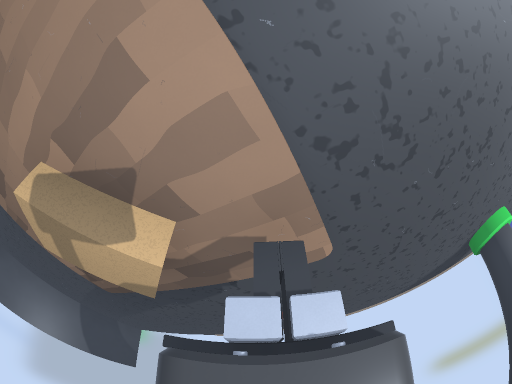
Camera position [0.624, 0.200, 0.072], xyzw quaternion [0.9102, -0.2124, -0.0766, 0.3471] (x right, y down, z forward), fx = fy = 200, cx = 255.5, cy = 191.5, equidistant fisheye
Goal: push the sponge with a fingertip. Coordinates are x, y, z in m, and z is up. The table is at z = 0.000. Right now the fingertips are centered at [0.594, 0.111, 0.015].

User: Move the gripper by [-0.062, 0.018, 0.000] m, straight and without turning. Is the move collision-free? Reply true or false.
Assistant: false

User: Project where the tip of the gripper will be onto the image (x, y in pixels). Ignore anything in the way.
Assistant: [171, 256]
